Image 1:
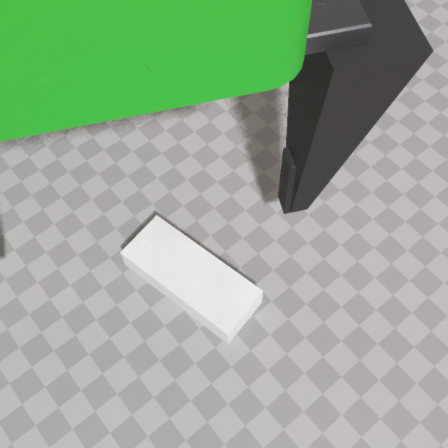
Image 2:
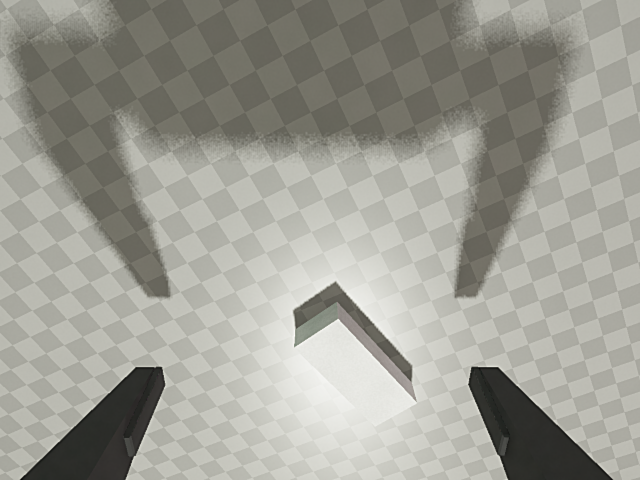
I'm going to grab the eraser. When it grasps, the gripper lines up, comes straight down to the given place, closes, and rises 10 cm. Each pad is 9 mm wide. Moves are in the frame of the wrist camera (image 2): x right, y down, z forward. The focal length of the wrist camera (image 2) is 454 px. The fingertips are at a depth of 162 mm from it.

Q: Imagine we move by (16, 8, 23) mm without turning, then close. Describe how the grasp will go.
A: It's held firmly, and lifts cleanly.

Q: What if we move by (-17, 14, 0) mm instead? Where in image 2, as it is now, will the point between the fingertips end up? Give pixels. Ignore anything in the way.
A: (270, 414)

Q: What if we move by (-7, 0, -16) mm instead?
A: (294, 390)

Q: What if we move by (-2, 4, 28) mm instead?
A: (313, 365)

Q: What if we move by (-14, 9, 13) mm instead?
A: (282, 389)

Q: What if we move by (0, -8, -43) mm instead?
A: (316, 394)
